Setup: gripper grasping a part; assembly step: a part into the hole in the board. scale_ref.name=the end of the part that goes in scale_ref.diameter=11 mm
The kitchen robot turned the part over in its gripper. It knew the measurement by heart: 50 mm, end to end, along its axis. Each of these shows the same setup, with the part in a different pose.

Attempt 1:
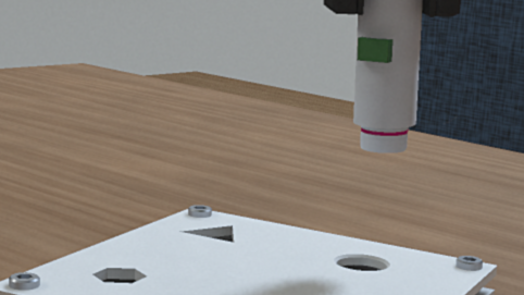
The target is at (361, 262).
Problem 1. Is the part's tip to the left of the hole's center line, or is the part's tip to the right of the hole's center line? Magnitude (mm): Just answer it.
2.8 mm right

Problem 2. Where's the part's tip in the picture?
(383, 148)

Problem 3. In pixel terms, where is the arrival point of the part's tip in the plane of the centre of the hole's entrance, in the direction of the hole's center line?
(373, 262)

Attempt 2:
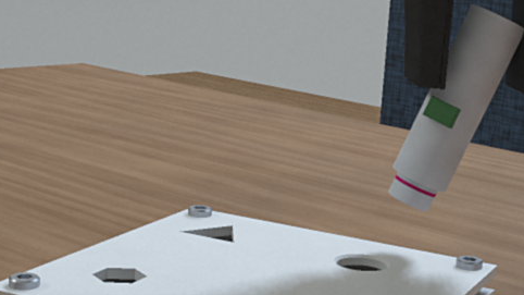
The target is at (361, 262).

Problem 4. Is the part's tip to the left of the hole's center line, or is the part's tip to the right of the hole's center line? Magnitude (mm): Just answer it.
9.8 mm right

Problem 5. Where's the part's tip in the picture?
(407, 201)

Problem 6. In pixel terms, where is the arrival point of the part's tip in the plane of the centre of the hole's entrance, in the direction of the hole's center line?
(403, 249)

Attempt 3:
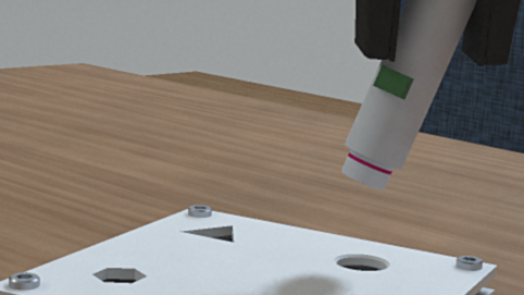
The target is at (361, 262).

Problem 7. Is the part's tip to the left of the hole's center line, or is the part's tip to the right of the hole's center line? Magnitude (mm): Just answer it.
1.5 mm left

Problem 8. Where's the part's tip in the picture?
(362, 180)

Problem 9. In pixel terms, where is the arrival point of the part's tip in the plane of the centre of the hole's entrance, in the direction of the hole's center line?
(355, 264)

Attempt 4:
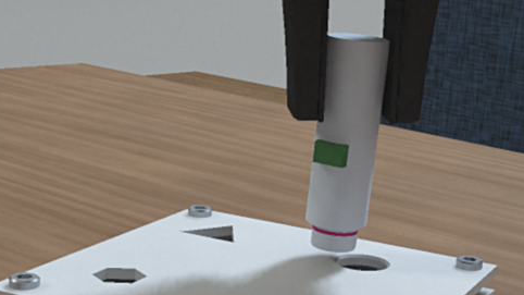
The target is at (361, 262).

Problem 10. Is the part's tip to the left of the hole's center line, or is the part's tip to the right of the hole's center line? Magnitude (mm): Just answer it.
7.2 mm left

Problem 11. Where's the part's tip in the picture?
(332, 246)

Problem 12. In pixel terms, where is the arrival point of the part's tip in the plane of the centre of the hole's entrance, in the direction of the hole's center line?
(332, 258)

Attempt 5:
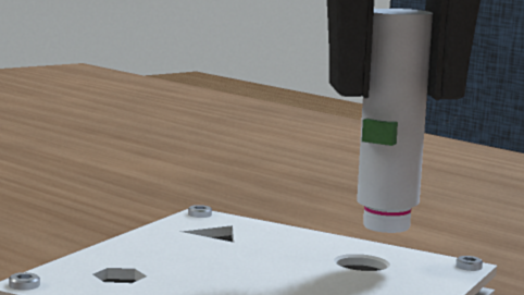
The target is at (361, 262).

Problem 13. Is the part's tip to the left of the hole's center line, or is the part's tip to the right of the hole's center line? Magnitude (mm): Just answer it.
5.1 mm right

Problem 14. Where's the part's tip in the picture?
(386, 226)

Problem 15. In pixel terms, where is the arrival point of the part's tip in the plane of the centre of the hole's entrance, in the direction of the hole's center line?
(383, 267)

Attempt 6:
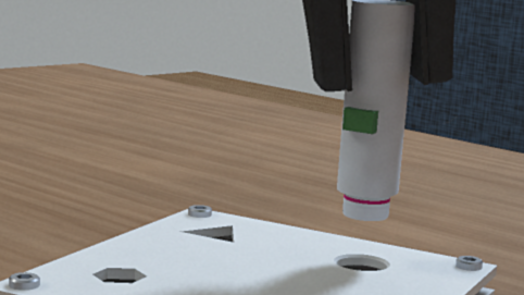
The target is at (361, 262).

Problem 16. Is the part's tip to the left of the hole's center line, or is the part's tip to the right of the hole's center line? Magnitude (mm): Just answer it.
0.1 mm left

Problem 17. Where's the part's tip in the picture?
(365, 215)

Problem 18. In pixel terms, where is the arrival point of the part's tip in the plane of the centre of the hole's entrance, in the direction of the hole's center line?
(361, 262)

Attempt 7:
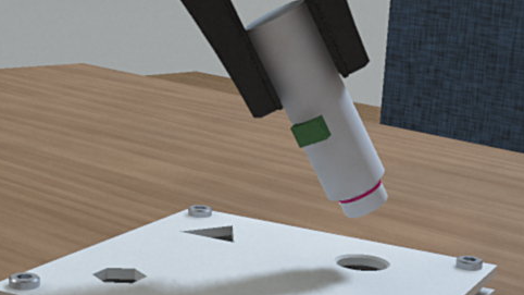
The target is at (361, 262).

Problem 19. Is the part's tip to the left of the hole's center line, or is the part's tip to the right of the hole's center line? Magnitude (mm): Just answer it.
0.1 mm right

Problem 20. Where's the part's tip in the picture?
(367, 206)

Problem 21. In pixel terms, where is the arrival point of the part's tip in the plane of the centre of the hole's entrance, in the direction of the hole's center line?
(362, 263)

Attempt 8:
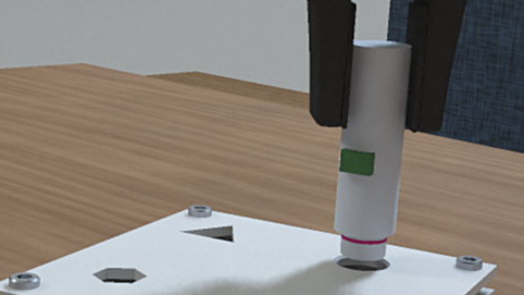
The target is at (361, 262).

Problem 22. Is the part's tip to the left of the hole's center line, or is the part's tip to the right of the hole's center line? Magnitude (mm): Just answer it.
0.0 mm

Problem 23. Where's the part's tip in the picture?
(362, 254)

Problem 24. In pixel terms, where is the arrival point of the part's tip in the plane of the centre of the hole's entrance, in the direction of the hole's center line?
(361, 262)
